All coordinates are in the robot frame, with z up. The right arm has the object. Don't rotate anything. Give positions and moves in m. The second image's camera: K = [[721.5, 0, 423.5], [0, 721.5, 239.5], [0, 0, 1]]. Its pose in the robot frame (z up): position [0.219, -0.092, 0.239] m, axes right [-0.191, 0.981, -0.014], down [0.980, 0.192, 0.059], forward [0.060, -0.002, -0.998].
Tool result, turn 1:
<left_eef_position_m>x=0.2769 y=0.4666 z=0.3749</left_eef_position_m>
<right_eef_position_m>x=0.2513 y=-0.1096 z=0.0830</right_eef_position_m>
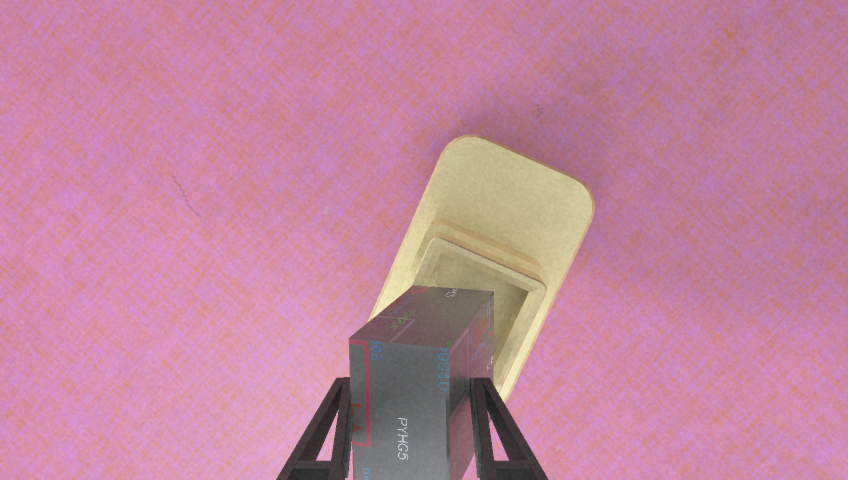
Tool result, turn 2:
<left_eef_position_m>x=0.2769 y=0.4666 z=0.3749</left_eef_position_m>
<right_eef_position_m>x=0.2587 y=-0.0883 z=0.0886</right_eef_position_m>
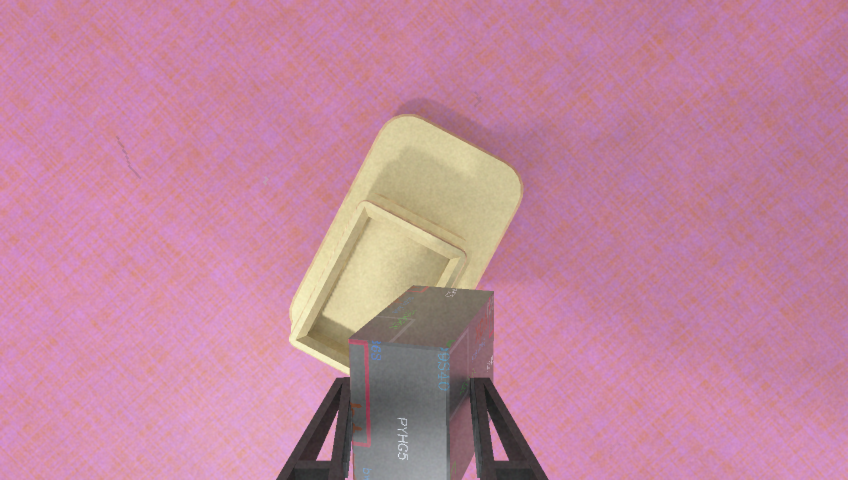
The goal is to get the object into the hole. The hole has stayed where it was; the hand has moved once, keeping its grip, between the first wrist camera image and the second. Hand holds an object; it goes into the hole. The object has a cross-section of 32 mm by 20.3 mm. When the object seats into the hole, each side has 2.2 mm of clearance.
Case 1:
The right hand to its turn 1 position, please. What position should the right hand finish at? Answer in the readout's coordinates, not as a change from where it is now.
x=0.2513 y=-0.1096 z=0.0830
